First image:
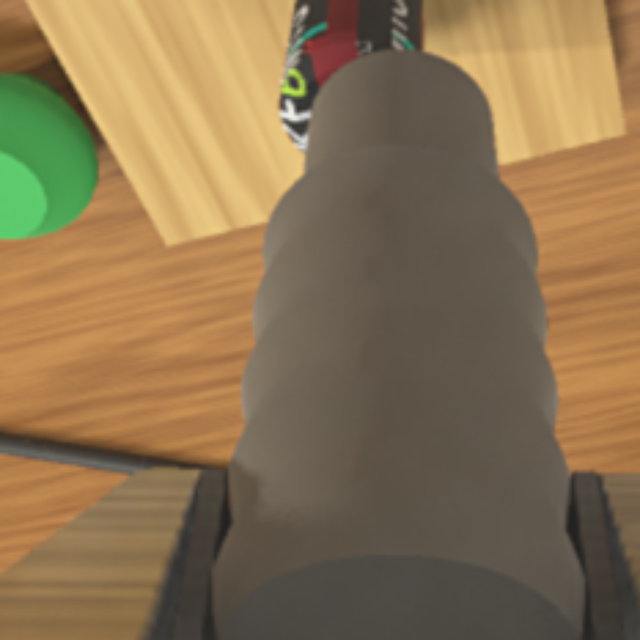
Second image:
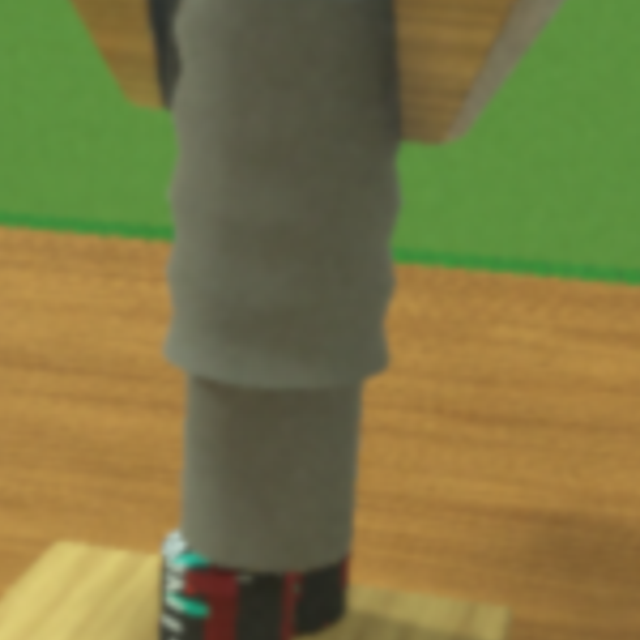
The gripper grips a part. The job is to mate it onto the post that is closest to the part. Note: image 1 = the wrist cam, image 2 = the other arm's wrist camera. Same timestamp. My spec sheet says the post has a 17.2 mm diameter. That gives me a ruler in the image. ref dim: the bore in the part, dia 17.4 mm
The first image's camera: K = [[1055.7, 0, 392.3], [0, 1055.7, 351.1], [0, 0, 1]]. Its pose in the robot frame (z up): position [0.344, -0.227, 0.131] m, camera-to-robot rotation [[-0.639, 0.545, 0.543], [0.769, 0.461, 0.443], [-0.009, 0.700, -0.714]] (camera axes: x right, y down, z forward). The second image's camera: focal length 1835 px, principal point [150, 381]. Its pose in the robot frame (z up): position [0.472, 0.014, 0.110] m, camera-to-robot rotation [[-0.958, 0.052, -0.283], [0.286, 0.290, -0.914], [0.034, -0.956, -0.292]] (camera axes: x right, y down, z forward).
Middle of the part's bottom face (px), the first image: [401, 132]
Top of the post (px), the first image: [351, 118]
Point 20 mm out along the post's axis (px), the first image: [344, 225]
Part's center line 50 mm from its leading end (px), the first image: [399, 470]
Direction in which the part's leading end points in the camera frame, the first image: [0.01, -0.70, 0.71]
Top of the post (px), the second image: [230, 535]
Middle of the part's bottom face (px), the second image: [265, 539]
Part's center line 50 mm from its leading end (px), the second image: [288, 137]
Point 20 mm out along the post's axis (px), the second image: [237, 383]
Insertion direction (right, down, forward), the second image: [-0.03, 0.96, 0.29]
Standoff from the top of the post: 1.1 mm
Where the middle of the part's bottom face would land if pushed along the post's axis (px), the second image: [265, 548]
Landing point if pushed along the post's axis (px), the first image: [401, 126]
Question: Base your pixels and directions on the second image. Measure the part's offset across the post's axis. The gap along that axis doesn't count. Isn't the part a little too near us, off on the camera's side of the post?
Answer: Yes
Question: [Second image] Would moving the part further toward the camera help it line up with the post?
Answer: No
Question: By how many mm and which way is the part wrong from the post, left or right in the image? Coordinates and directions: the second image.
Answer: 4.5 mm right
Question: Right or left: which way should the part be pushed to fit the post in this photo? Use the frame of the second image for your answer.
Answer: It should be pushed to the left.
